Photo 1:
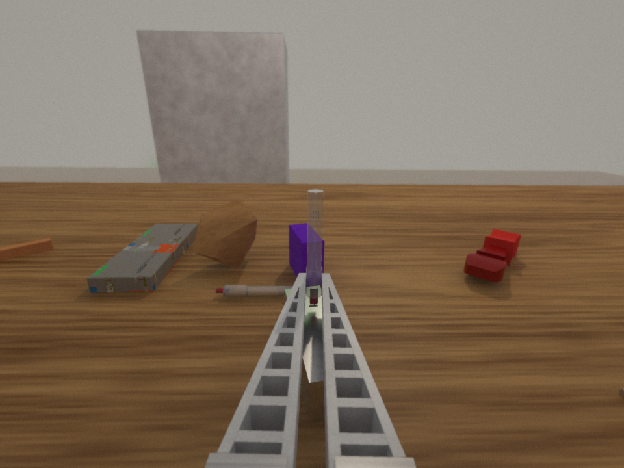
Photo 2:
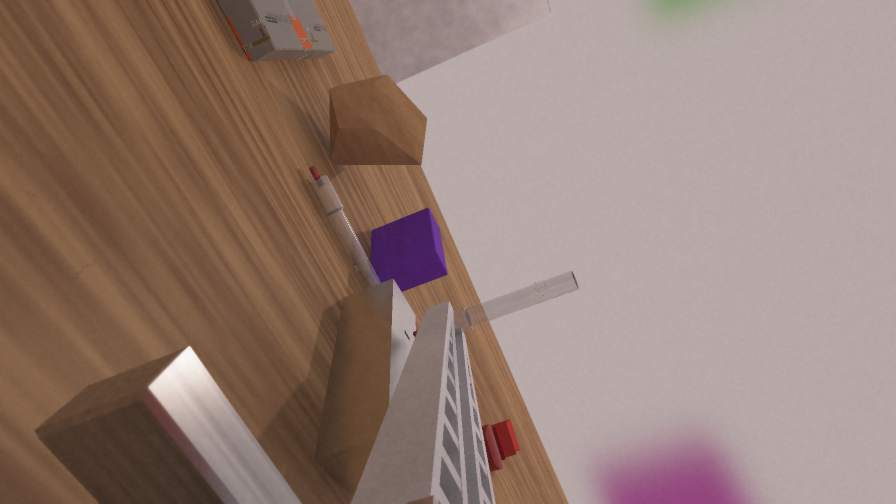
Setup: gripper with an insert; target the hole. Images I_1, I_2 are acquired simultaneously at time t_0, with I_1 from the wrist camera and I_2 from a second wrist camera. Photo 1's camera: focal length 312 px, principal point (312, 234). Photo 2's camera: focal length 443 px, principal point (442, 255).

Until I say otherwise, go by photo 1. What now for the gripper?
Twist the insert 5° anticlockwise, as seen from its tail end. Shift the insert 2.9 mm further from the camera. Then guide it straight in.

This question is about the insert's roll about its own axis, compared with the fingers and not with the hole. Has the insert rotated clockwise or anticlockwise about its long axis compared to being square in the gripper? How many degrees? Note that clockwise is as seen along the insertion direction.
Unclear from this view: somewhere between 23° clockwise and 18° anticlockwise. I'd look again from closer, or from another side.
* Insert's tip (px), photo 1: (313, 303)
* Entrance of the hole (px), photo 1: (313, 305)
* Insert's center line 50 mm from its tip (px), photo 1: (315, 208)
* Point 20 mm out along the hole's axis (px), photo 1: (314, 271)
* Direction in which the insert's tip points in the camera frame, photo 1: [-0.01, 0.93, 0.36]
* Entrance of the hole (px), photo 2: (407, 335)
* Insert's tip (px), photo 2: (415, 337)
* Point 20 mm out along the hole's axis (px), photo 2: (459, 316)
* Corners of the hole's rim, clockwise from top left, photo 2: (404, 329), (409, 337), (409, 341), (404, 333)
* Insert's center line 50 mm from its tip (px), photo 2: (552, 287)
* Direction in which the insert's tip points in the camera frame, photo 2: [-0.92, 0.35, 0.15]
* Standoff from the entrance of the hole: 3.2 mm
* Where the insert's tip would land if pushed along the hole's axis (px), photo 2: (406, 340)
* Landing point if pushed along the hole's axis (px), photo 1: (313, 309)

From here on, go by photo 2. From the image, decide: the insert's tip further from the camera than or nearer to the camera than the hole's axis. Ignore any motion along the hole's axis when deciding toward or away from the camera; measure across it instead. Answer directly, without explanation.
Nearer

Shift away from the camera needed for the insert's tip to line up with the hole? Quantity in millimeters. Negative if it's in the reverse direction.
2.5
